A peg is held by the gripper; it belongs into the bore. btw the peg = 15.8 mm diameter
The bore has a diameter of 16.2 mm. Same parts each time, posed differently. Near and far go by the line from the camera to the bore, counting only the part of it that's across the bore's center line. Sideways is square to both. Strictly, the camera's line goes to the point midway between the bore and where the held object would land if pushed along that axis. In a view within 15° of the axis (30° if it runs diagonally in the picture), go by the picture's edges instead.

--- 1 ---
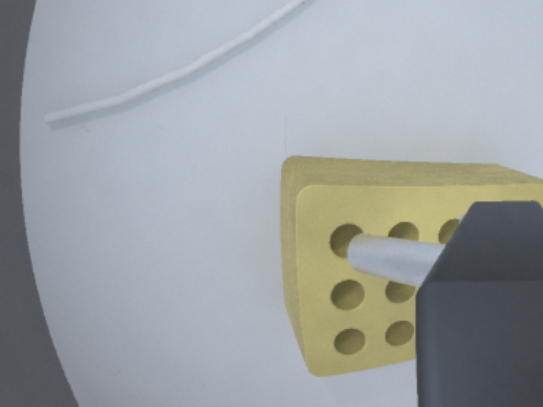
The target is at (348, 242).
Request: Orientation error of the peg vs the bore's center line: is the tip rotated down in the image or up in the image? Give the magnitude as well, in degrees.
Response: Down, 10 degrees
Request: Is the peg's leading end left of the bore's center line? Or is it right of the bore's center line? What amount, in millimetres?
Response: Right, 1.7 mm
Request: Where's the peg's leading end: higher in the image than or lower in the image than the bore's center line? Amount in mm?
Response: Higher, 1.8 mm
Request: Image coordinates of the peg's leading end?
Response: (363, 253)
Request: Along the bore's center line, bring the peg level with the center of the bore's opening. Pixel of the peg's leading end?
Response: (351, 237)

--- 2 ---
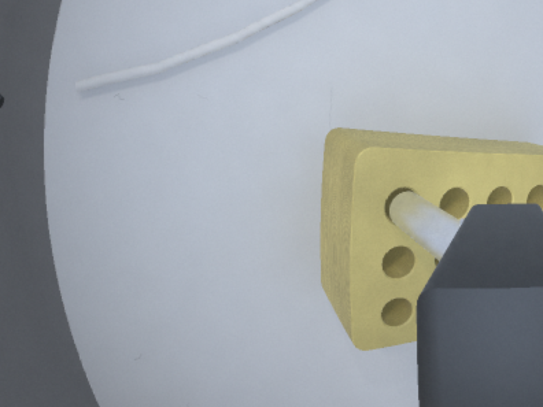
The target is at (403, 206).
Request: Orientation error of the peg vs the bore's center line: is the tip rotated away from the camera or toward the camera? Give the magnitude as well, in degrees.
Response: 0 degrees
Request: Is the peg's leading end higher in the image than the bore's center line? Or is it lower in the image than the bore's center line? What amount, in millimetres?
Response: 0.0 mm
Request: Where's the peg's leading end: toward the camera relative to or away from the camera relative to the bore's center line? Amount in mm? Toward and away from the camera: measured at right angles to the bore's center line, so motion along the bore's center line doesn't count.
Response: 0.0 mm
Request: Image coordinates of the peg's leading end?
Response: (406, 209)
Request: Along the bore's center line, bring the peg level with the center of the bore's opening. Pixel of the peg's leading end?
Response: (403, 206)

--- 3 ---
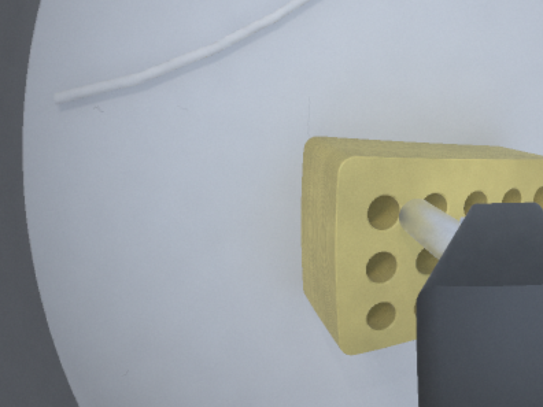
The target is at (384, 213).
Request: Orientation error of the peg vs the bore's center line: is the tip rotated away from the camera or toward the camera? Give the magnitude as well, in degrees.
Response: Away, 9 degrees
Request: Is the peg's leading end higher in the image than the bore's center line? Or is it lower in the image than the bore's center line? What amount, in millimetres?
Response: Higher, 6.2 mm
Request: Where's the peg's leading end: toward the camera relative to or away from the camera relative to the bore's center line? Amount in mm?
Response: Away, 6.8 mm
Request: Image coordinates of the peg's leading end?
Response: (416, 216)
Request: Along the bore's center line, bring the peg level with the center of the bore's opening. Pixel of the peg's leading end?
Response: (402, 208)

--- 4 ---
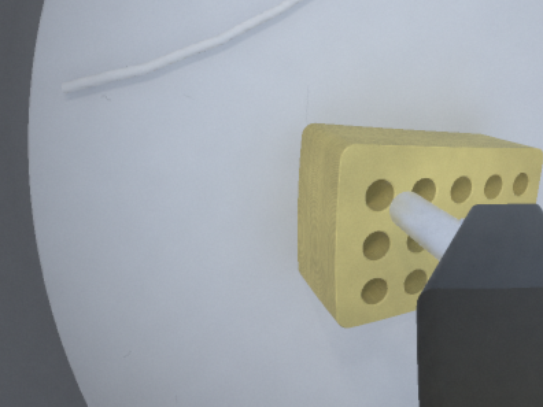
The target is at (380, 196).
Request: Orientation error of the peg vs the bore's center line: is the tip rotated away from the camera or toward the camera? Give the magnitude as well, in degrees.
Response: Away, 9 degrees
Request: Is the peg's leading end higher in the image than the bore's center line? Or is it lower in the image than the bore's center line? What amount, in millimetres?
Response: Higher, 1.0 mm
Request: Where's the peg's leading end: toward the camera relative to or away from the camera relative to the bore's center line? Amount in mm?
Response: Toward, 4.8 mm
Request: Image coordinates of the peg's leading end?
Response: (406, 209)
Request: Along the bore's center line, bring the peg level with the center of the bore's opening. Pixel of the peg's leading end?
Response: (374, 190)

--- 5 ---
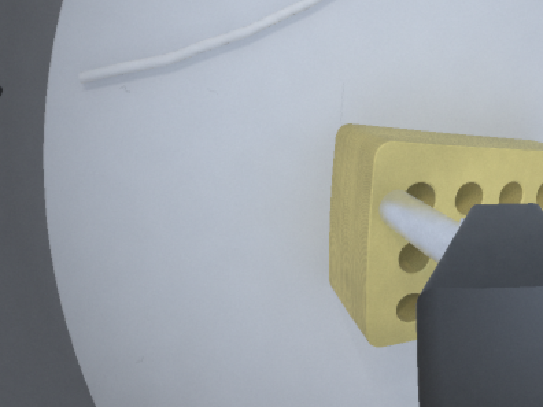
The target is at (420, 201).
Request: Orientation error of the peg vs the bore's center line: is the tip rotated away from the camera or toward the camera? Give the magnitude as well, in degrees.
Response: Toward, 3 degrees
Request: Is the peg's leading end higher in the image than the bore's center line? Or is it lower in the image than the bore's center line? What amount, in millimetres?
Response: Lower, 8.3 mm
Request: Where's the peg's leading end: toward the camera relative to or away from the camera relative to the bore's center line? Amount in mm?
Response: Toward, 8.9 mm
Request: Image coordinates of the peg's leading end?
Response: (396, 208)
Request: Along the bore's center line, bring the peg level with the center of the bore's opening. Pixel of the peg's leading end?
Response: (395, 207)

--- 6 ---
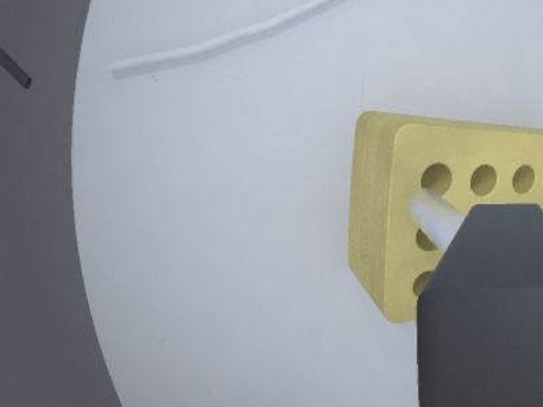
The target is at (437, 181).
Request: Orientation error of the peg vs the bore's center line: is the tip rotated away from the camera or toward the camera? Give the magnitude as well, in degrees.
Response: Away, 6 degrees
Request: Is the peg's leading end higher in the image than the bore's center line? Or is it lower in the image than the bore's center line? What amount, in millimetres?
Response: Lower, 12.5 mm
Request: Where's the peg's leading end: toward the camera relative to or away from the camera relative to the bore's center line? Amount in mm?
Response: Toward, 4.4 mm
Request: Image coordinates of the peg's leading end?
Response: (424, 206)
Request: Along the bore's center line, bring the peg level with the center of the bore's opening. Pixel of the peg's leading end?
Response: (416, 201)

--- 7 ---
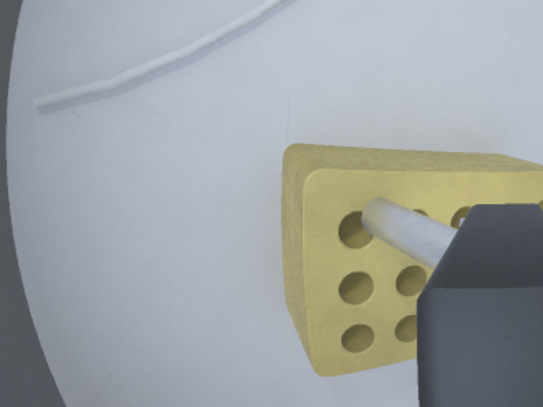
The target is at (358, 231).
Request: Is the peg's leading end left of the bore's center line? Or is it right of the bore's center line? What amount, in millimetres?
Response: Right, 8.7 mm
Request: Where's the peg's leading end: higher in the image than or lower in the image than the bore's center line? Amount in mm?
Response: Higher, 5.6 mm
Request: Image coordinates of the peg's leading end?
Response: (378, 216)
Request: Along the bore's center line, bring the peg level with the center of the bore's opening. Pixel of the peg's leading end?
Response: (375, 213)

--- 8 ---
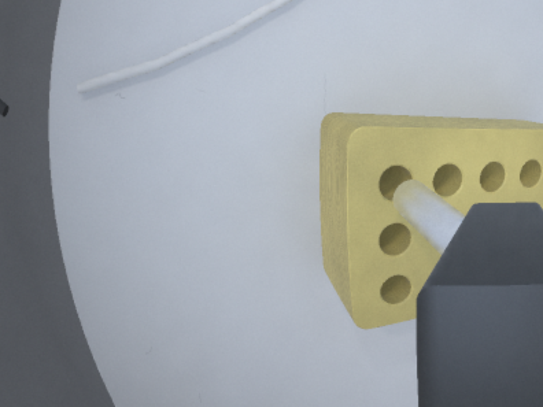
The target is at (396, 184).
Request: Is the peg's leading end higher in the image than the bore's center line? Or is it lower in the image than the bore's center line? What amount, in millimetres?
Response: Lower, 1.5 mm
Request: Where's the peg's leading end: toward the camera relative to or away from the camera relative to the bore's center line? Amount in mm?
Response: Away, 3.1 mm
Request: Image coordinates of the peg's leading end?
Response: (410, 197)
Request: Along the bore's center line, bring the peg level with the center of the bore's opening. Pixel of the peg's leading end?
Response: (400, 190)
